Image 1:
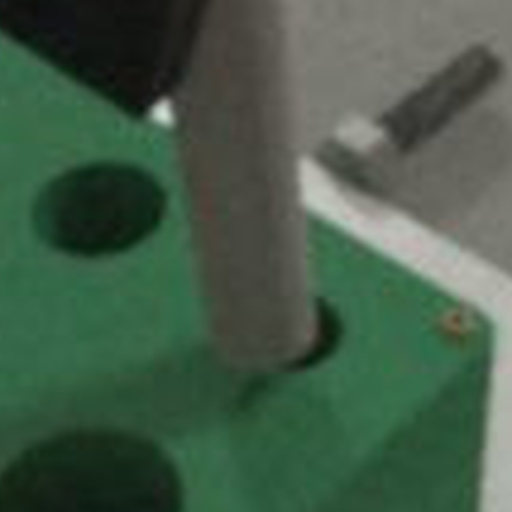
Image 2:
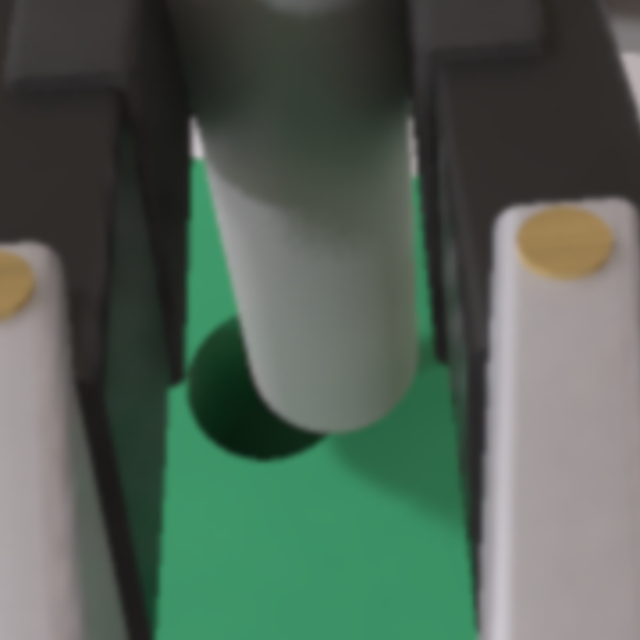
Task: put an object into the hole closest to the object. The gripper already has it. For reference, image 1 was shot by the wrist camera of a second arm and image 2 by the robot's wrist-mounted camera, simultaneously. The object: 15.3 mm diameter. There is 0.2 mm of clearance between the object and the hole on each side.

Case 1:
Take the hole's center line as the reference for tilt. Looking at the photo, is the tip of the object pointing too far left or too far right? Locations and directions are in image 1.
It's pointing too far right.

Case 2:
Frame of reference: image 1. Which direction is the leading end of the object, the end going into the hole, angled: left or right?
right

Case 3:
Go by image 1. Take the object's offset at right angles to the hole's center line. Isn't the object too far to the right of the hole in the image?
No

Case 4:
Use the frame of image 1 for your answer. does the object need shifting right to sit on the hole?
yes

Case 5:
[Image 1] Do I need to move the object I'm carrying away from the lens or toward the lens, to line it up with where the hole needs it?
I need to move it away from the lens.

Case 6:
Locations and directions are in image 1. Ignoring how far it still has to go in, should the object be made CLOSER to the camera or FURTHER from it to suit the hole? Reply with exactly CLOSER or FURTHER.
FURTHER
